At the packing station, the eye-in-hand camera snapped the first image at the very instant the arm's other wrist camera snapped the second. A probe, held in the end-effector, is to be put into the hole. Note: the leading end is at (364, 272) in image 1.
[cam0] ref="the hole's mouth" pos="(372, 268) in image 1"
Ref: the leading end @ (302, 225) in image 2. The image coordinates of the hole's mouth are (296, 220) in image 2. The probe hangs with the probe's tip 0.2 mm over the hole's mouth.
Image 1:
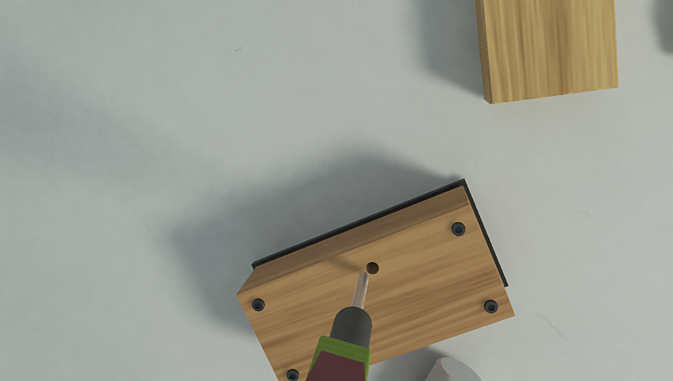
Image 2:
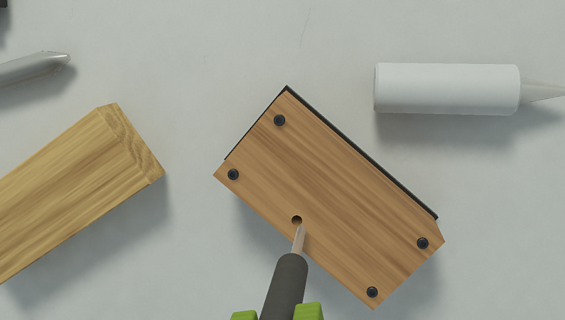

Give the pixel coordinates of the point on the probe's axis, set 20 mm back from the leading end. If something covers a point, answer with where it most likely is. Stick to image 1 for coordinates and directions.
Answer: (358, 298)
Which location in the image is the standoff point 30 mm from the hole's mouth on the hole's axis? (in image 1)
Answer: (364, 309)
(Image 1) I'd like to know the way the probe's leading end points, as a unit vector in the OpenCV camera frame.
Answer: [0.13, -0.23, 0.96]
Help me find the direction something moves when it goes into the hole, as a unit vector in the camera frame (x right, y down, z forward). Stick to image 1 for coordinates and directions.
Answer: [0.13, -0.23, 0.96]
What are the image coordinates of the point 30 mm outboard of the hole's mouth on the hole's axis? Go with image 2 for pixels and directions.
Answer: (287, 254)
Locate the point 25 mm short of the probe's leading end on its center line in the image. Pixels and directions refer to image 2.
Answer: (295, 252)
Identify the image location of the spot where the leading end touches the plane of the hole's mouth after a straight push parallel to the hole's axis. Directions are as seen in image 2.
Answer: (302, 224)
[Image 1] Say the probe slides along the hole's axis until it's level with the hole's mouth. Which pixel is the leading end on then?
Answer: (364, 271)
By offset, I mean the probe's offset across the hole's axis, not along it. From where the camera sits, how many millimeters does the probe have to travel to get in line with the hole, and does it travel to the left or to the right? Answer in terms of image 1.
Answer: 2 mm, to the right
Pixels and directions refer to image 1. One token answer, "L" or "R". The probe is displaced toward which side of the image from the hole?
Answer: L
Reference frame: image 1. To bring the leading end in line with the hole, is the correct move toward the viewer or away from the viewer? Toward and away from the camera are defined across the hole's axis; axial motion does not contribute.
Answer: toward
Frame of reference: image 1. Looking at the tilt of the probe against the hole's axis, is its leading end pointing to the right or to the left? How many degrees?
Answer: 0°
